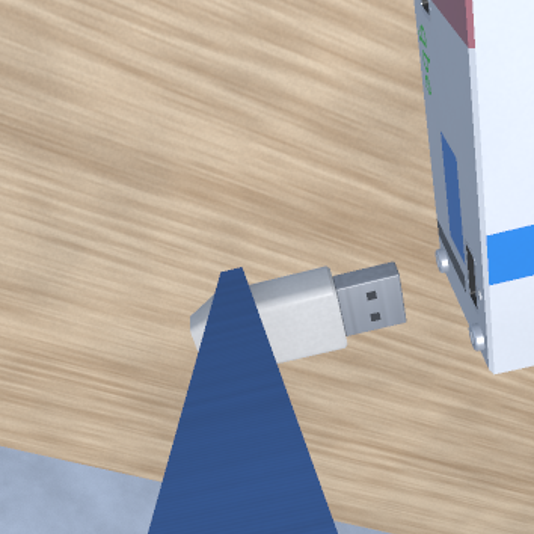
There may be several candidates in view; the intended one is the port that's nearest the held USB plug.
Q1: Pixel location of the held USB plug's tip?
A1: (400, 292)
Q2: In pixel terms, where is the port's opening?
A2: (471, 277)
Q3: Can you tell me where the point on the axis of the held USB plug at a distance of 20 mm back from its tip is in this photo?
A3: (298, 316)
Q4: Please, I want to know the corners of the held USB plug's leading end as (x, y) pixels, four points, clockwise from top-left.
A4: (394, 260), (399, 274), (407, 323), (401, 308)
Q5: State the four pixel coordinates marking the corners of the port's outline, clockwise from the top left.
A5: (465, 242), (473, 258), (477, 310), (469, 294)
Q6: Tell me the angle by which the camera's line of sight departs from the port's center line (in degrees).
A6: 80
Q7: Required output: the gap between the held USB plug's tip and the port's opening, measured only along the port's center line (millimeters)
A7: 13
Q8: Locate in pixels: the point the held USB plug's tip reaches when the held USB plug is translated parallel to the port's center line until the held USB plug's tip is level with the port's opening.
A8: (471, 275)
